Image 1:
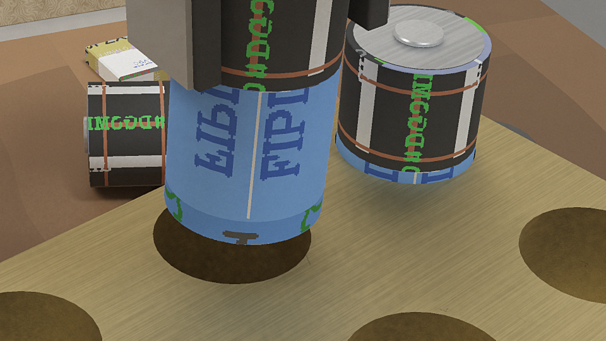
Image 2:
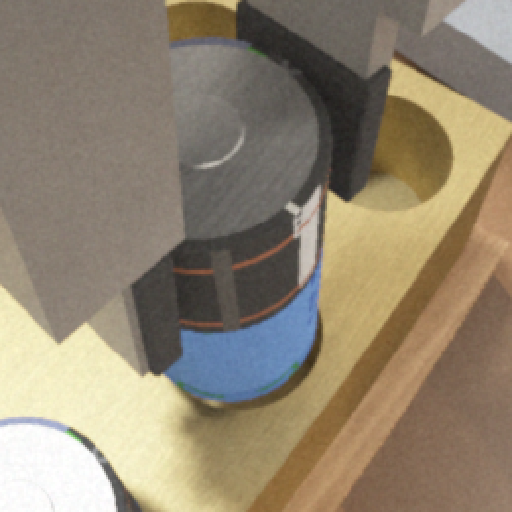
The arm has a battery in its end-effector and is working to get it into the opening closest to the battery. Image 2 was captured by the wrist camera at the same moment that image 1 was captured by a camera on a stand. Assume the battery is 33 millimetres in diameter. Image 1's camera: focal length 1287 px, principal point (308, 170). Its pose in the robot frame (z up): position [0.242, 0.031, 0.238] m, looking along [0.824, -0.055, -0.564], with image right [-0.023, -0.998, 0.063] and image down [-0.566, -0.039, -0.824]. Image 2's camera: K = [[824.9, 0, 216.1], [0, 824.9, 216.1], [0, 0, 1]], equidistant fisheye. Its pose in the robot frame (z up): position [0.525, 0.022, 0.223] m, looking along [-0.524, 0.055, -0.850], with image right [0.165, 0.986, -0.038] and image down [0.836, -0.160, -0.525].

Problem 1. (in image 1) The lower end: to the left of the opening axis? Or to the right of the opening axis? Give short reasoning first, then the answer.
Lower end at (243, 199), opening at (232, 233)
Gap along the axis ≈ 8.3 mm
Pushed straight in, it lands at (241, 231)
Its miss has a component of 9.4 px right
Scale that way ≈ 4.72 px/mm
Offset = 9.4 / 4.72 = 2.0 mm
Answer: Right
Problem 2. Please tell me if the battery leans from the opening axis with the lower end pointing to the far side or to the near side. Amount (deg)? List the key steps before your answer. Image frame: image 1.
Lower end at (243, 199)
30 mm back along its center line: (255, 73)
If it were straight, that would be at (248, 75)
The difference has a component of 2.8 px to the far side
At about 2.57 px/mm, that's 2.8 / 2.57 = 1.1 mm
Its upper end leans asin(1.1 / 30) = 2° that way, so its lower end points to the near side
Answer: Near side, 2 degrees
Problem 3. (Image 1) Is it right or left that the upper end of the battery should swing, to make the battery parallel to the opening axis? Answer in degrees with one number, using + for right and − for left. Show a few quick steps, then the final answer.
Lower end at (243, 199)
30 mm back along its center line: (255, 73)
If it were straight, that would be at (248, 75)
The difference has a component of 6.6 px right
At about 5.1 px/mm, that's 6.6 / 5.1 = 1.3 mm
Its upper end leans asin(1.3 / 30) = 2° that way, so its lower end points left
Answer: -2
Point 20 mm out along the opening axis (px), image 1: (235, 155)
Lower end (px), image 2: (229, 318)
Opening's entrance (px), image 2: (239, 330)
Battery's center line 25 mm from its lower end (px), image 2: (220, 261)
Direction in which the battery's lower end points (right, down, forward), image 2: [0.07, 0.49, 0.87]
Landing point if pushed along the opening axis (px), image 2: (230, 336)
